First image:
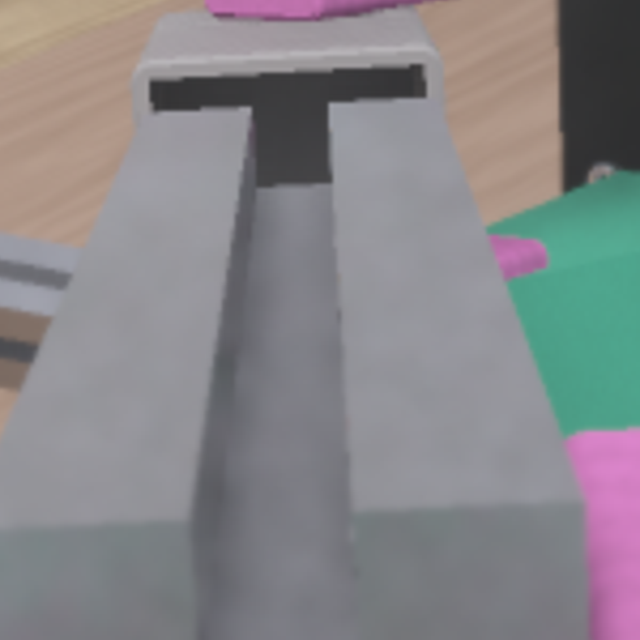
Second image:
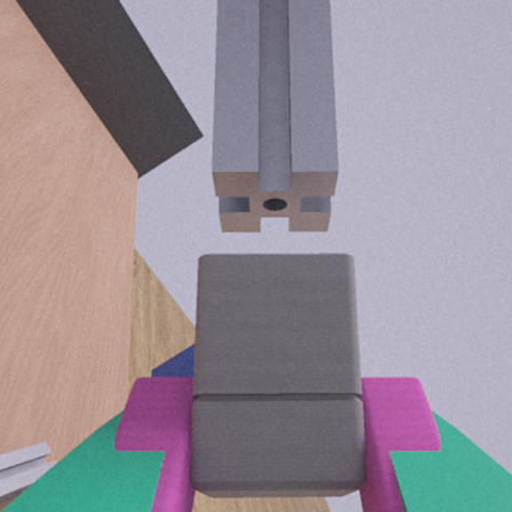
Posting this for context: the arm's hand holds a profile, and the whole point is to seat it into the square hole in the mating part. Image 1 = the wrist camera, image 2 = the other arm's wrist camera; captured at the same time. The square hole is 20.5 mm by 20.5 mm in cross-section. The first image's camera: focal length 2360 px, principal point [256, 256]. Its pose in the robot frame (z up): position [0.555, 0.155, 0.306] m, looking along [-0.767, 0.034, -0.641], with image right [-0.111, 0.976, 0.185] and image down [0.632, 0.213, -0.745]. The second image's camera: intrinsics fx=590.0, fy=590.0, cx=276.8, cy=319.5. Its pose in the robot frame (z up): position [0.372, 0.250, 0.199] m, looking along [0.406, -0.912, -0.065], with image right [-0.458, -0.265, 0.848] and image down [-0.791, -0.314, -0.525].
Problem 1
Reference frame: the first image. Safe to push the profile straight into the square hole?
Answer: Yes. It's lined up and straight, so slide it straight in.
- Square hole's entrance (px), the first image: [294, 207]
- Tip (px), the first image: [297, 248]
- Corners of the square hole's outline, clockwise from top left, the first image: [148, 79], [424, 64], [436, 332], [167, 346]
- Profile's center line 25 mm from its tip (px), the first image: [296, 336]
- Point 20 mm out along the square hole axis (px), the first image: [295, 264]
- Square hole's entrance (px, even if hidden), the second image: [275, 282]
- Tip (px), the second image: [275, 204]
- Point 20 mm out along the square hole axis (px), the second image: [275, 178]
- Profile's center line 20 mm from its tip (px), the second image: [274, 109]
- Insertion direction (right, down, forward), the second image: [0.01, 0.94, -0.33]
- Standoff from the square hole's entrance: 14.6 mm
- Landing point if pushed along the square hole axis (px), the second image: [275, 282]
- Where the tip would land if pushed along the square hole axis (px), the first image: [296, 207]
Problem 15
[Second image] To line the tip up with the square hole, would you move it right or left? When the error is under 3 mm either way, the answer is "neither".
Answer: neither
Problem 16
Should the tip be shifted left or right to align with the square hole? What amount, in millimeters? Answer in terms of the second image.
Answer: 0.0 mm
